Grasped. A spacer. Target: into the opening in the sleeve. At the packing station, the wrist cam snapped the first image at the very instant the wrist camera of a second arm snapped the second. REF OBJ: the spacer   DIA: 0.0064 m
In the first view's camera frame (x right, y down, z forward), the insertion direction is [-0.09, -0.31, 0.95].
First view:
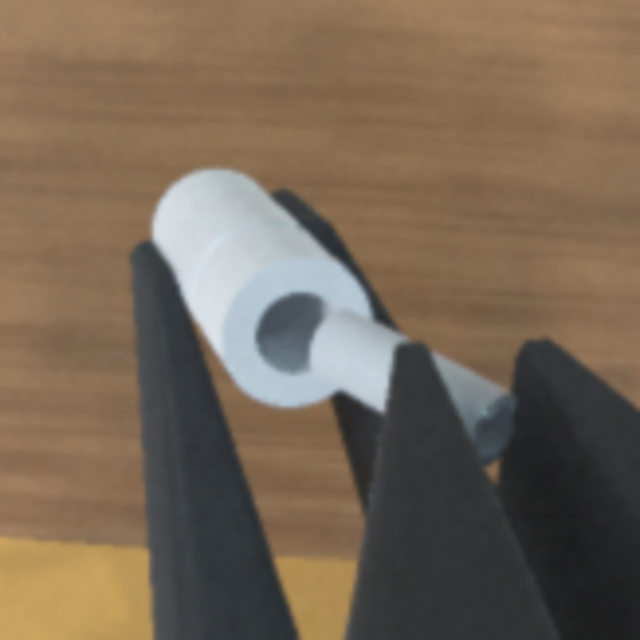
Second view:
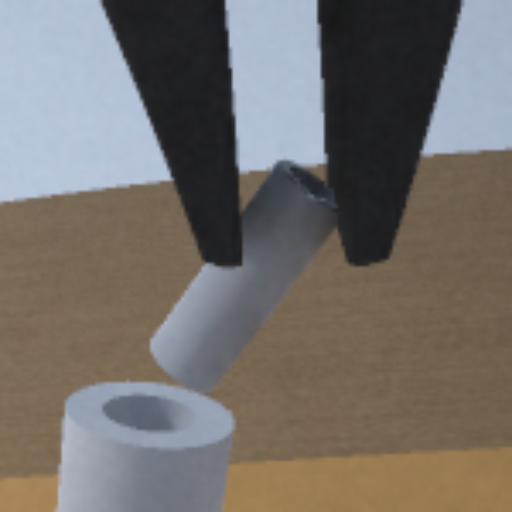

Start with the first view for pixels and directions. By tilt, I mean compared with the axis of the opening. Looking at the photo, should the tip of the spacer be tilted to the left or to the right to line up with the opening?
To the right.
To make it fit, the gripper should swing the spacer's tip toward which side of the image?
Right
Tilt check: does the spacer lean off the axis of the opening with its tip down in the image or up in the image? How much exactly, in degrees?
Up, 6°
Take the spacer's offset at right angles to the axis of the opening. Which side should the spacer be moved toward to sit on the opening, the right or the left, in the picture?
left
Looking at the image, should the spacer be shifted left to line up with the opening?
Yes
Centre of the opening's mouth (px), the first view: (297, 333)
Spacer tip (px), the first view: (335, 343)
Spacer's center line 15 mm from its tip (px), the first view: (465, 413)
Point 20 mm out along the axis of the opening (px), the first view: (367, 420)
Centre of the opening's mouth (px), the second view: (149, 412)
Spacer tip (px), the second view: (182, 364)
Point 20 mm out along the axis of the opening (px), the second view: (169, 169)
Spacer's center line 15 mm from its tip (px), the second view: (288, 220)
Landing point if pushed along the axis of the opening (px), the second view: (177, 414)
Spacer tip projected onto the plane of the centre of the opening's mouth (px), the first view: (321, 327)
